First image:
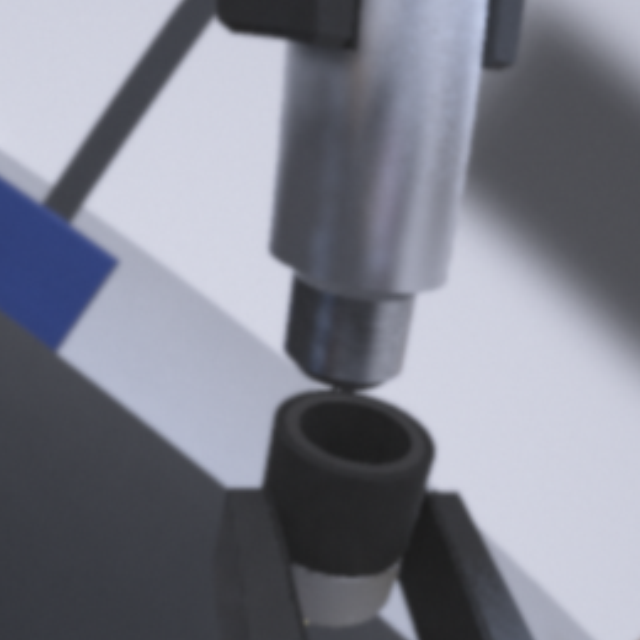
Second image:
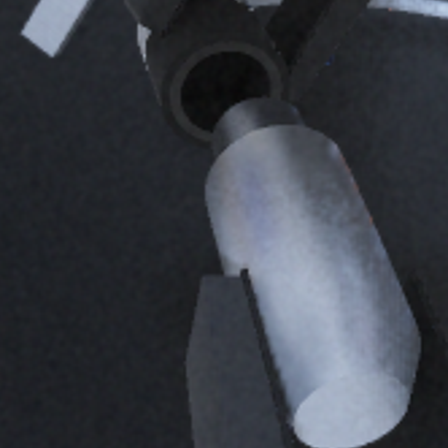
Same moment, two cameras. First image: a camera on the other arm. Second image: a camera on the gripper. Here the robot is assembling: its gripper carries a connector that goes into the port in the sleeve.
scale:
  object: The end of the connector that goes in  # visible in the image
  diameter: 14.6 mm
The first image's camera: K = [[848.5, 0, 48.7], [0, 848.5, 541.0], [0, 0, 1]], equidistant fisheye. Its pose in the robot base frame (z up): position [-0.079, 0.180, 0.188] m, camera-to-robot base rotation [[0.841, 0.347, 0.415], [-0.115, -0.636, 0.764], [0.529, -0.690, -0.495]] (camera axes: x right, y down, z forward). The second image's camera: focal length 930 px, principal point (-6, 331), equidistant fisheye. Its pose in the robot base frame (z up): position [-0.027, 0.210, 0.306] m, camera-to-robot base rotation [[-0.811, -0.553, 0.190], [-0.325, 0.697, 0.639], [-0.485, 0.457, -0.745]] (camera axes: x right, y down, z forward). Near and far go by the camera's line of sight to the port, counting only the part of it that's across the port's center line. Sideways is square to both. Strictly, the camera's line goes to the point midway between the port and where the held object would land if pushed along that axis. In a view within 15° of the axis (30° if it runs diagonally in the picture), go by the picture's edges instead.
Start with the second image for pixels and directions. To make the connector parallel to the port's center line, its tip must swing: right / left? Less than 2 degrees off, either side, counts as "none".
Left

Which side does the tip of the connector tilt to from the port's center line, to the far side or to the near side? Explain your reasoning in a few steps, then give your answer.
Tip at (255, 129)
50 mm back along its center line: (342, 383)
If it were straight, that would be at (359, 366)
The difference has a component of 10.2 px to the far side
At about 5.71 px/mm, that's 10.2 / 5.71 = 1.8 mm
Its back end leans asin(1.8 / 50) = 2° that way, so its tip points to the near side
So: Near side

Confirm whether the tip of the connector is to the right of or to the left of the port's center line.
Right

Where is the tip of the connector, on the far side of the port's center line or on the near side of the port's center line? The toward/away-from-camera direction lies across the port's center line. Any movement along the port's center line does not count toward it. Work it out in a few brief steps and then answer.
The second image: tip at (255, 129), port at (226, 93)
The first image: tip at (340, 372), port at (355, 431)
Let g be the gap along the axis, d the offset away from the second image's camera, and s the offset to the right in the second image
s ≈ 1.7 mm
In the second image it looks 6.9 mm out along the axis: 0.53 g + 0.85 d - 0.01 s = 6.9
In the first image it looks 6.4 mm out along the axis: 0.87 g + 0.09 d - 0.49 s = 6.4
Solving: g = 8.0 mm, d = 3.2 mm
So: Far side

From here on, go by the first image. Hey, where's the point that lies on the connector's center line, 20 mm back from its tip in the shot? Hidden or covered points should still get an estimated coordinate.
(365, 210)

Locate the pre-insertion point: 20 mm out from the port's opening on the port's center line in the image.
(387, 283)

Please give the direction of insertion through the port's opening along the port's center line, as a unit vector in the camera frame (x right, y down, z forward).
[0.00, 0.77, 0.64]

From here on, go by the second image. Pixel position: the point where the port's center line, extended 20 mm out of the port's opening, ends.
(257, 162)

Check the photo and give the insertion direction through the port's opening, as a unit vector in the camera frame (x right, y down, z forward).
[-0.02, -0.68, 0.73]

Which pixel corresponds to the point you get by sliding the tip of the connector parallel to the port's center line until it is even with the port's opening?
(243, 103)

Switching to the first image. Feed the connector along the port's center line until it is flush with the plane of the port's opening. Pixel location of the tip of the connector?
(328, 429)

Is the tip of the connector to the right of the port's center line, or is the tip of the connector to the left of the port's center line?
Left
